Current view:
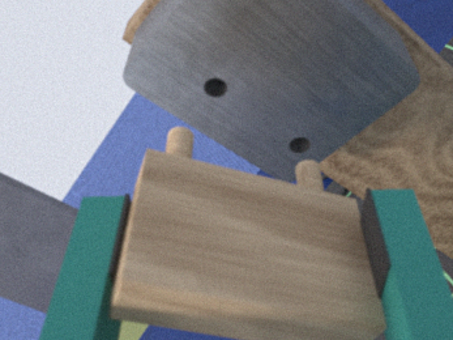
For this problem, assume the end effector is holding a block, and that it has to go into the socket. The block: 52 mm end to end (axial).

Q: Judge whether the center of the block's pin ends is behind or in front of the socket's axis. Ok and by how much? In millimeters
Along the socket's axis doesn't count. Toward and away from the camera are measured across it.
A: 9.3 mm in front
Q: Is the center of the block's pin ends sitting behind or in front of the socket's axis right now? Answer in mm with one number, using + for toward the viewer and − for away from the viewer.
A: 9.3
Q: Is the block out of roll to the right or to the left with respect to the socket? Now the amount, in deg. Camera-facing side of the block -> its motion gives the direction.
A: 21° left
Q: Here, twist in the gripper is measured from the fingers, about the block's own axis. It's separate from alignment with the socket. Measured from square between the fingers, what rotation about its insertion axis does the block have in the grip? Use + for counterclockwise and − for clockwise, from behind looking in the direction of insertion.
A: -21°
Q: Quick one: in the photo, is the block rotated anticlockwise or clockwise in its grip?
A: It's rotated clockwise in its grip.
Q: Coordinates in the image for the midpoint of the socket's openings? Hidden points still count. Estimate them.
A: x=259, y=117
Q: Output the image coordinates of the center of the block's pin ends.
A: x=246, y=151
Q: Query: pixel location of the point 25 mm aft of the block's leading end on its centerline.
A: x=247, y=220
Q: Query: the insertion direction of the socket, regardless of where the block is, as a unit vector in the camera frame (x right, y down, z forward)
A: [-0.01, -0.65, 0.76]
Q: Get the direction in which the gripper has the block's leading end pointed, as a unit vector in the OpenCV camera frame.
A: [-0.01, -0.65, 0.76]
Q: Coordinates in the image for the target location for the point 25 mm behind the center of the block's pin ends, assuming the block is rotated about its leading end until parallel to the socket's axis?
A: x=247, y=220
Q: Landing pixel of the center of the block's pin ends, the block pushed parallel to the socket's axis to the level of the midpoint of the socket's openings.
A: x=244, y=96
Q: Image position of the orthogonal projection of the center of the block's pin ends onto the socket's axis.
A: x=263, y=174
